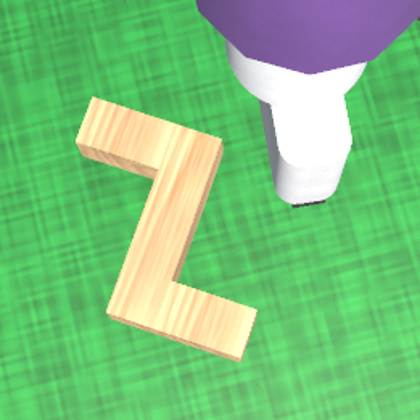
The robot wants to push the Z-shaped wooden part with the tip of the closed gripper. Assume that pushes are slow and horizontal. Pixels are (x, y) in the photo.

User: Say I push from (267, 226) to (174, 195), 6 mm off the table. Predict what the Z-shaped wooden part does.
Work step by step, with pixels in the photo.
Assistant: In the photo, it goes mostly left.
The center of mass is at (166, 229).
The push's line passes above the center of mass.
Pushing left, above the center of mass, turns it counterclockwise.
Answer: It slides, and turns counterclockwise by about 20° (seen from above).
